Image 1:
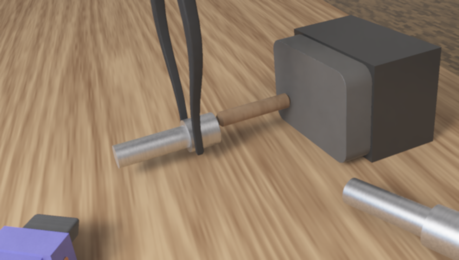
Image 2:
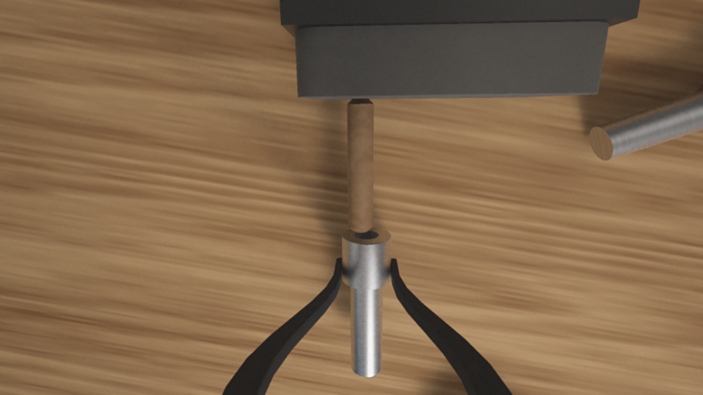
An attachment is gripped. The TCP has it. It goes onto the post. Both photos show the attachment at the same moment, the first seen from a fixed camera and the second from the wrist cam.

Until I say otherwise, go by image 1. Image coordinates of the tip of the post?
[217, 120]
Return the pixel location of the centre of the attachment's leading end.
[214, 127]
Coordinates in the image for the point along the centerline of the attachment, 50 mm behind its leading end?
[140, 149]
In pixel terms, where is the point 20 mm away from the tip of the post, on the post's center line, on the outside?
[189, 128]
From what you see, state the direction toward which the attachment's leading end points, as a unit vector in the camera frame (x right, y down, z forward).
[0.91, -0.27, 0.32]
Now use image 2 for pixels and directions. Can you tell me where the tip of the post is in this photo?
[360, 230]
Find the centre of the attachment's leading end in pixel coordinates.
[366, 234]
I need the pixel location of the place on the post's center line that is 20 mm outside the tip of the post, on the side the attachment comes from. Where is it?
[360, 274]
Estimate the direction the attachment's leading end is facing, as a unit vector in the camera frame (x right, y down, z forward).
[-0.01, -0.97, -0.25]
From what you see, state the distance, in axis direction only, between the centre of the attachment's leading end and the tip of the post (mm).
3 mm
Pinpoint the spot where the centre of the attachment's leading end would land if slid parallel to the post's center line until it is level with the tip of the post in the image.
[366, 227]
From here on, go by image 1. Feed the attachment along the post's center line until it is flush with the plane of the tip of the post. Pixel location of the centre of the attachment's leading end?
[219, 126]
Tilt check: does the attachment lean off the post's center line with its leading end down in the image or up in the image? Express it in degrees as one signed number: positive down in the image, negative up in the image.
0
